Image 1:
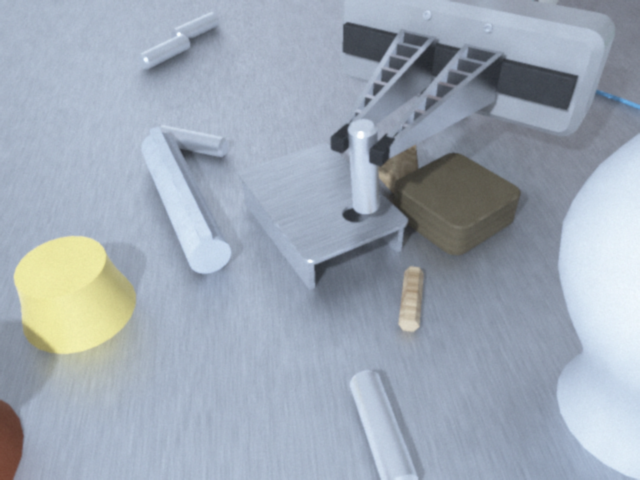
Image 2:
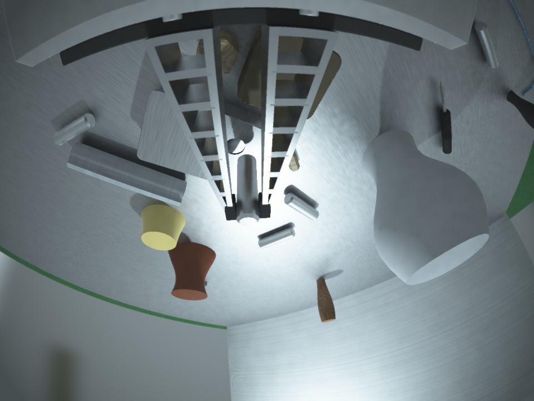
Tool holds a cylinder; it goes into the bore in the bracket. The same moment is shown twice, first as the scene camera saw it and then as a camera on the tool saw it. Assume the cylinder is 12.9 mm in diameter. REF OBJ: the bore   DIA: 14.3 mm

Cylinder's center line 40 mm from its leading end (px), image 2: [247, 208]
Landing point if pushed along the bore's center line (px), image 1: [365, 223]
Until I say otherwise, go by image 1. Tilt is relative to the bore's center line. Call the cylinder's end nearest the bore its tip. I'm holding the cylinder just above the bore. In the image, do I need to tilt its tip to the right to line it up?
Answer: No
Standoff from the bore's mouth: 10.1 mm
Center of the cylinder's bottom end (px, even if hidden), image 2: [246, 159]
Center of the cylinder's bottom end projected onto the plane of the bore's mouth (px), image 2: [246, 150]
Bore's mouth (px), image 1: [355, 213]
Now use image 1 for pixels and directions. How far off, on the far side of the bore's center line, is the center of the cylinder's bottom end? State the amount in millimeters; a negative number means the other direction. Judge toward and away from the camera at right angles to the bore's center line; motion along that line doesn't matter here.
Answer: -7.1
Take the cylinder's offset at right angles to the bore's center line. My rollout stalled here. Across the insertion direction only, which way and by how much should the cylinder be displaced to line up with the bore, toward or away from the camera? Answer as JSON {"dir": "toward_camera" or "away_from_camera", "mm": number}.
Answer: {"dir": "away_from_camera", "mm": 7.1}
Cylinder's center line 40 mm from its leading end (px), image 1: [363, 141]
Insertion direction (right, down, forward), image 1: [0.02, 0.74, 0.68]
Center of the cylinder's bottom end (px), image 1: [366, 207]
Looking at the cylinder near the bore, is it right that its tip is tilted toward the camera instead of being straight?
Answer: No
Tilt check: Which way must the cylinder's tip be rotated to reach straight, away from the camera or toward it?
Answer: The tip must be rotated 4° toward the camera.
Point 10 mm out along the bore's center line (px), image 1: [356, 198]
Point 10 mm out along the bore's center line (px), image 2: [234, 155]
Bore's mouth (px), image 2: [234, 146]
